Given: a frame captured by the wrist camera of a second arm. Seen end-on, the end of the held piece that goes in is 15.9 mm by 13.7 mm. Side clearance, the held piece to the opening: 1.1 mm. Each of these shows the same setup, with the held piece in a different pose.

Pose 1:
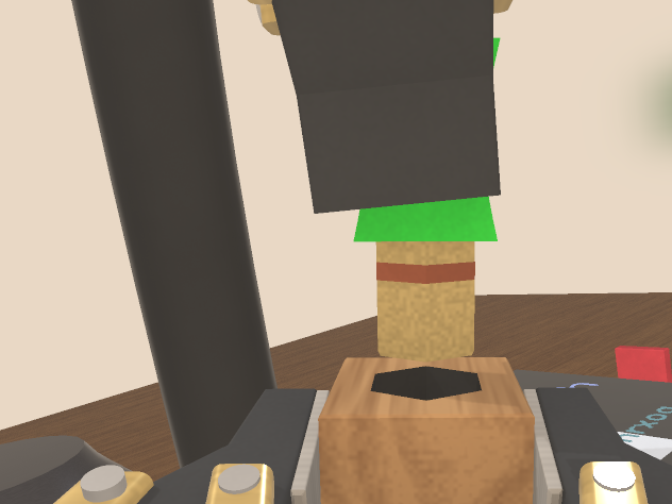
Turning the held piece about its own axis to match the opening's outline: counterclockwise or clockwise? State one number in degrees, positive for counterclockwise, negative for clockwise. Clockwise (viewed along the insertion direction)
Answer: 0.0
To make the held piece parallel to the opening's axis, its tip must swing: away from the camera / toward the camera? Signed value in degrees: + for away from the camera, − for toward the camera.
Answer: 0.0
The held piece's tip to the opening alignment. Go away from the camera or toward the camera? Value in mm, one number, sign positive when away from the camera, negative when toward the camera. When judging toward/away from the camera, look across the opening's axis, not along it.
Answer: 0
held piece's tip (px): (426, 349)
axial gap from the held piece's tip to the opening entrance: 5 mm

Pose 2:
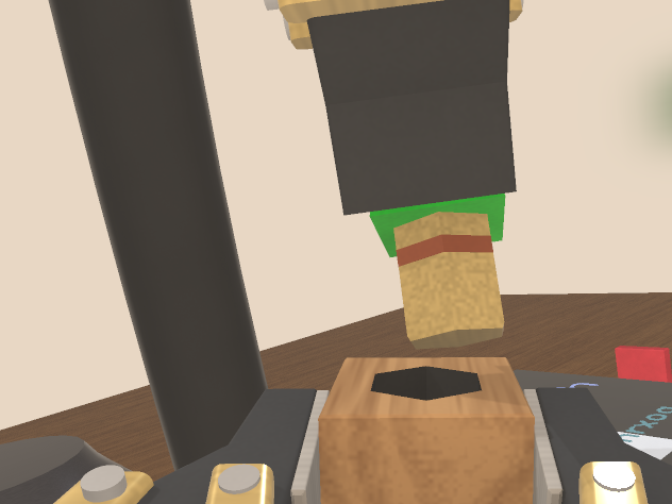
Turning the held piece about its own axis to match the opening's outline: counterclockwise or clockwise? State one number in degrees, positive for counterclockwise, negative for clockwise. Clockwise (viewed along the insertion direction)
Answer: 3.6
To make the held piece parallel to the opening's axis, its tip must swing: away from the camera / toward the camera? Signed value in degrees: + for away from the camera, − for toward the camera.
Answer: 22.5
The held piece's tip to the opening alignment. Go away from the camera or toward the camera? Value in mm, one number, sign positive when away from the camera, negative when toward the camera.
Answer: 2
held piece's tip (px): (457, 339)
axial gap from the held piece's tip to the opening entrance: 7 mm

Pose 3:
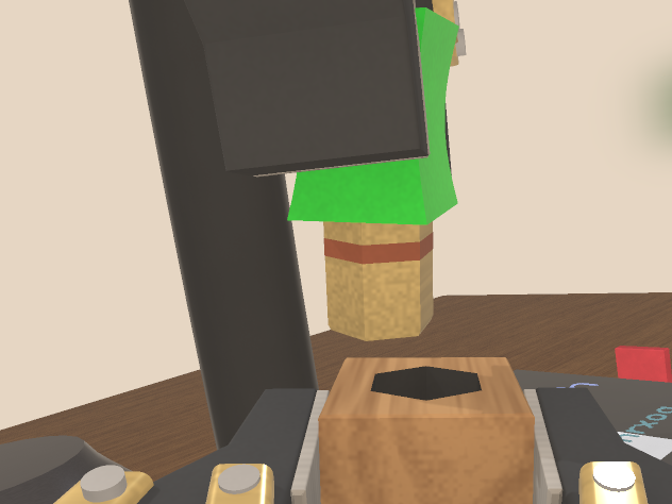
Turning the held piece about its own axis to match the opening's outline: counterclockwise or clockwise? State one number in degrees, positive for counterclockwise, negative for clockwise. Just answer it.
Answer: 13.5
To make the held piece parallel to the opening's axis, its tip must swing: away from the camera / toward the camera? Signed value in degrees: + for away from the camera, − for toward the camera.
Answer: -6.0
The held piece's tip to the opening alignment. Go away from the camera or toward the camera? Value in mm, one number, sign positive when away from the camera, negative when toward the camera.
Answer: 0
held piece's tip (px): (381, 325)
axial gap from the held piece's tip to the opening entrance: 9 mm

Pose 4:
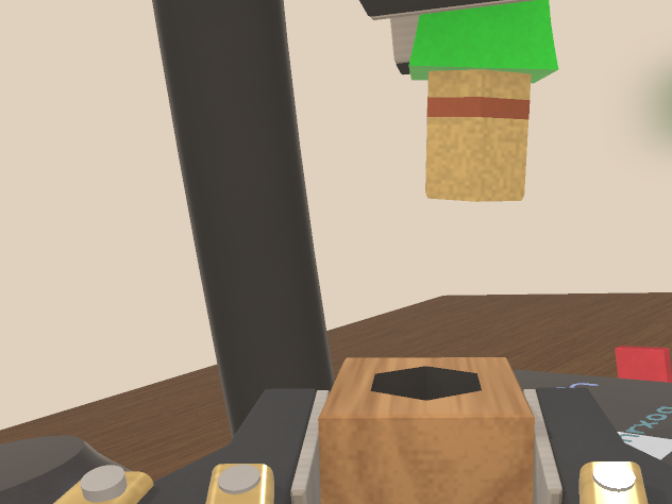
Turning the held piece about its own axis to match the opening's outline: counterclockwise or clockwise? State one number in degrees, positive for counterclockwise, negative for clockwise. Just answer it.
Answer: -0.1
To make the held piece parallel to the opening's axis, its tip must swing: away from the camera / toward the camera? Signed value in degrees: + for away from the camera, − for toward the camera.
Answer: -3.0
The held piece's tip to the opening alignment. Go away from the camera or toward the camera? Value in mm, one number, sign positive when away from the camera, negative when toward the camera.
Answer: -1
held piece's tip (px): (472, 197)
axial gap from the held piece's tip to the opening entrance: 27 mm

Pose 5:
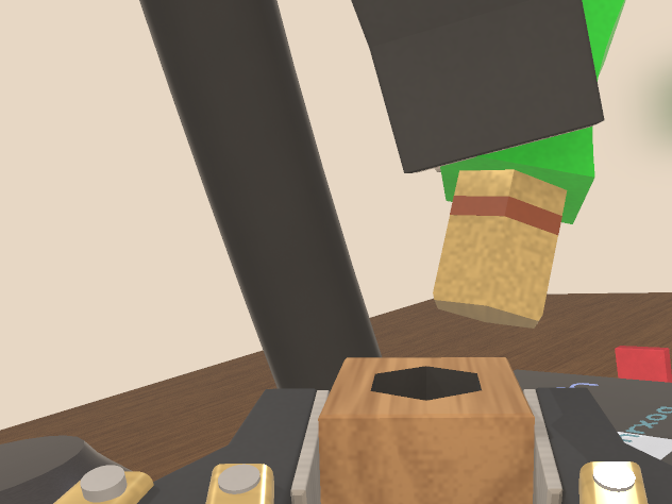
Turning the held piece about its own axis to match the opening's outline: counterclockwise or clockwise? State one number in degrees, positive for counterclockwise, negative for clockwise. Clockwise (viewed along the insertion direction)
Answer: 6.8
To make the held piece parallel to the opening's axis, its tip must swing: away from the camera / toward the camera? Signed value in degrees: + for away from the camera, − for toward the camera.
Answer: 18.3
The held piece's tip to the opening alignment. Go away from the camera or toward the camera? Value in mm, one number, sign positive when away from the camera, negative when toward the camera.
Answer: 13
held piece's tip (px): (485, 314)
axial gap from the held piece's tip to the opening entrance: 13 mm

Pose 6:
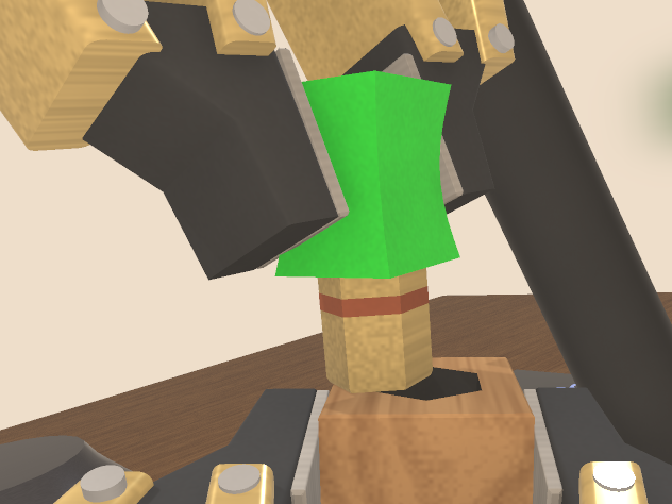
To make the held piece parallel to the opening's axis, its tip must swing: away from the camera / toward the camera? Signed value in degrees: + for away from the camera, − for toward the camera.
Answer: -0.5
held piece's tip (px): (380, 378)
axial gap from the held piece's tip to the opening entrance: 1 mm

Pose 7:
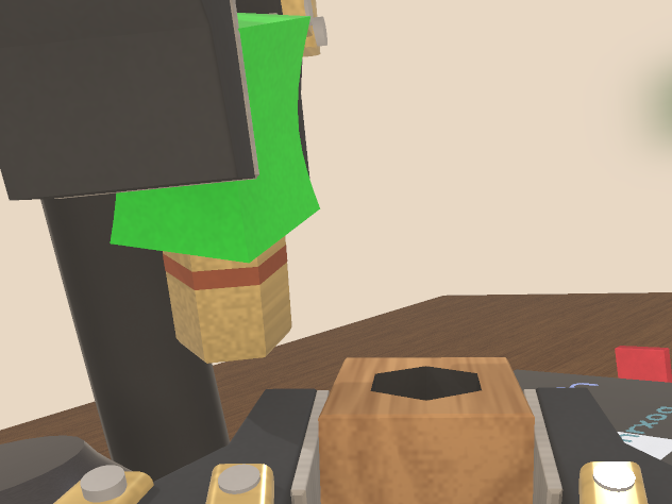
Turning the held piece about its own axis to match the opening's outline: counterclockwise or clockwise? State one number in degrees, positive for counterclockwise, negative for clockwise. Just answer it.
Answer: 15.8
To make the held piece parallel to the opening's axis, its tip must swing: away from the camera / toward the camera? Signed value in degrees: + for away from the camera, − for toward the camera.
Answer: -16.9
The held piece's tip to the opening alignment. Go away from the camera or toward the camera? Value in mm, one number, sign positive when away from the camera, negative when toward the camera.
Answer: 0
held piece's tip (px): (235, 337)
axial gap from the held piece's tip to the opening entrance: 8 mm

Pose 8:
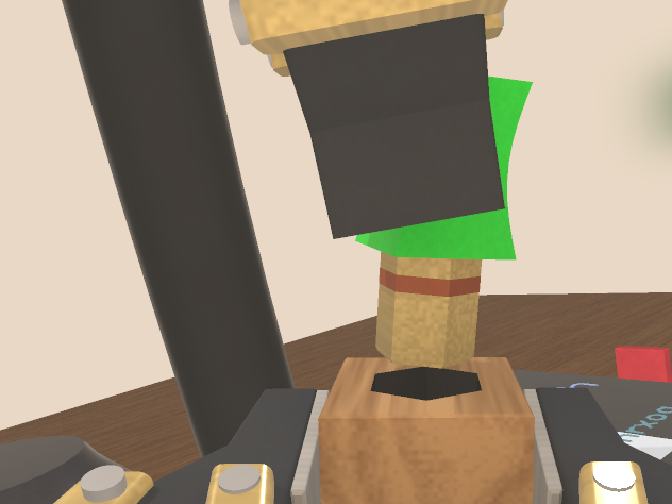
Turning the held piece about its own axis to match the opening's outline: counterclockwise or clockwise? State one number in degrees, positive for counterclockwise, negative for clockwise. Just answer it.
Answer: -21.2
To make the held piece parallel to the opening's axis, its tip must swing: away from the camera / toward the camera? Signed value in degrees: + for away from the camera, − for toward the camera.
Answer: -0.5
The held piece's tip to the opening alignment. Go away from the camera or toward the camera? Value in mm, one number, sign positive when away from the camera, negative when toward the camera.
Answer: -7
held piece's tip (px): (423, 355)
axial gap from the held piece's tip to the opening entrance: 2 mm
